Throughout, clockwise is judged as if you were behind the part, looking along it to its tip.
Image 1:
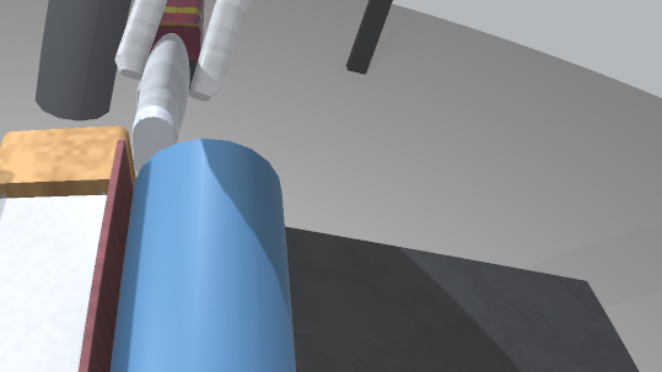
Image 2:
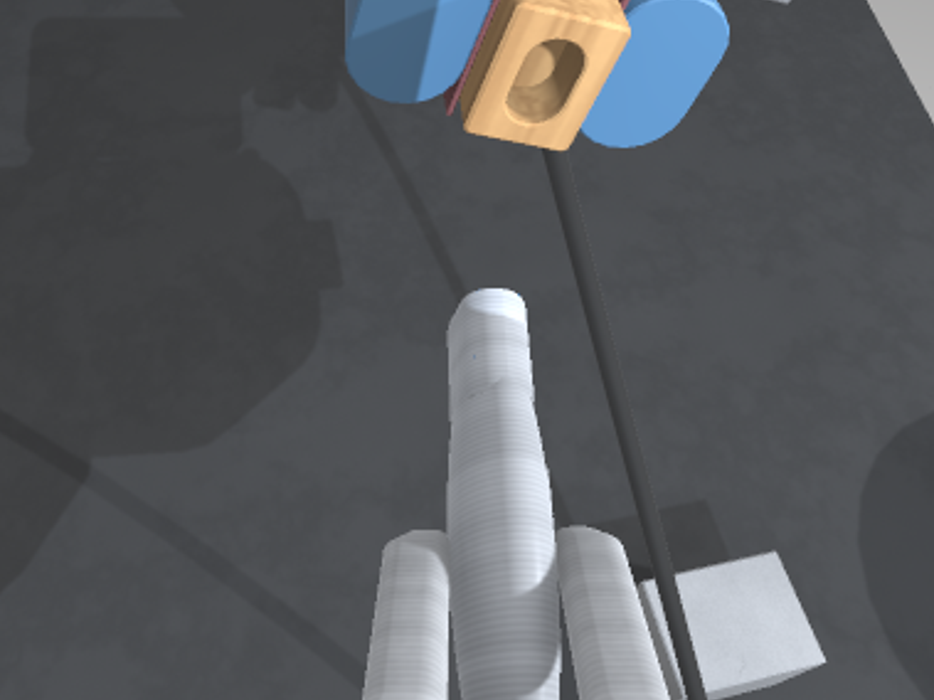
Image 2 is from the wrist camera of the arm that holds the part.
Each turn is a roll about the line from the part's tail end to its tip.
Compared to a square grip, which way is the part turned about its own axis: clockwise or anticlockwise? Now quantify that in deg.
Clockwise, 17 deg

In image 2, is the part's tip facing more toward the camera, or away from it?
Away
